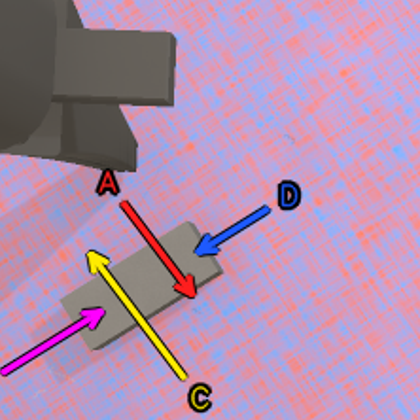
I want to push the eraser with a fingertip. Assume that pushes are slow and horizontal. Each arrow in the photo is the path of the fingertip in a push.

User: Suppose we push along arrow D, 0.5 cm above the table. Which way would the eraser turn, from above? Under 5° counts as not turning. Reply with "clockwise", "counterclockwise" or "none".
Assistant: none
